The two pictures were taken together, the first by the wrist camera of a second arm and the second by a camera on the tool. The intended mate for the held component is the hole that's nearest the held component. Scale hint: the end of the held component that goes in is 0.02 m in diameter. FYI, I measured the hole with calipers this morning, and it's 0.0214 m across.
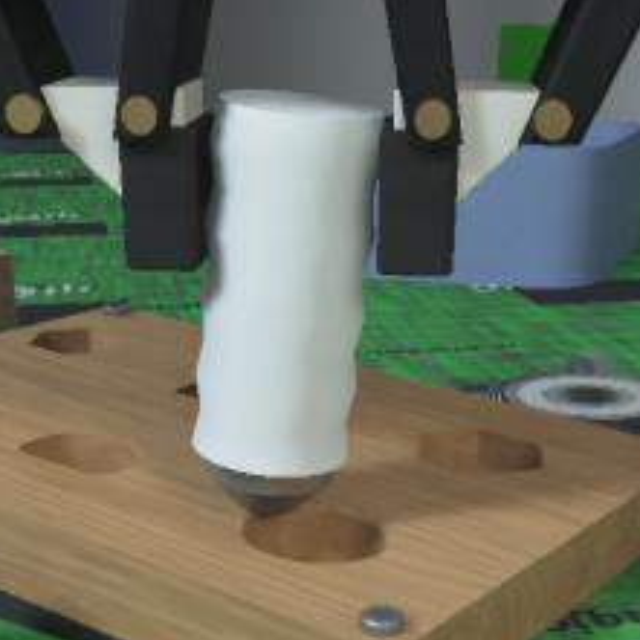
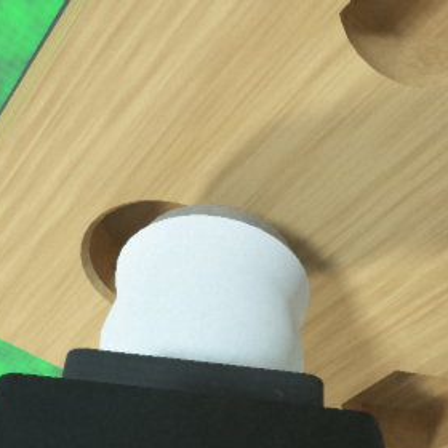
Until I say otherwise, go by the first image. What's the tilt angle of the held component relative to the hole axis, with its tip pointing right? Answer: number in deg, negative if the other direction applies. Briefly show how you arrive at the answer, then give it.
Tip at [265, 504]
50 mm back along its center line: [295, 167]
If it were straight, that would be at [276, 164]
The difference has a component of 19.3 px right
At about 7.27 px/mm, that's 19.3 / 7.27 = 2.7 mm
Its back end leans asin(2.7 / 50) = 3° that way, so its tip points left
Answer: -3

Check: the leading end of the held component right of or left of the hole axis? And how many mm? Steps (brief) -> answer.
Tip at [265, 504], hole at [317, 531]
Gap along the axis ≈ 1.0 mm
Pushed straight in, it lands at [265, 510]
Its miss has a component of 53.4 px left
Scale that way ≈ 6.45 px/mm
Offset = 53.4 / 6.45 = 8.3 mm
Answer: left, 8.3 mm

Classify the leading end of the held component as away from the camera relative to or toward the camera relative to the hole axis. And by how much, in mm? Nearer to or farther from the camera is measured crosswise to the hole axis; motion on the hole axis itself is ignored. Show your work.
The first image: tip at [265, 504], hole at [317, 531]
The second image: tip at [222, 231], hole at [165, 268]
Let g be the gap along the axis, d the offset away from the first image's camera, and s the offset to the right in the first image
s ≈ -8.3 mm
In the first image it looks 3.9 mm out along the axis: 0.92 g + 0.39 d + 0.01 s = 3.9
In the second image it looks 6.3 mm across the axis (right is positive): 0.99 d + 0.17 s = 6.3
Solving: g = 1.0 mm, d = 7.8 mm
Answer: away, 7.8 mm

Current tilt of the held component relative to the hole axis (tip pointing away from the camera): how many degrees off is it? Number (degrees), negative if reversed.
2
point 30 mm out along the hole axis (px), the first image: [328, 334]
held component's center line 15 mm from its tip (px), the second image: [208, 323]
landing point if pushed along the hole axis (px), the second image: [222, 226]
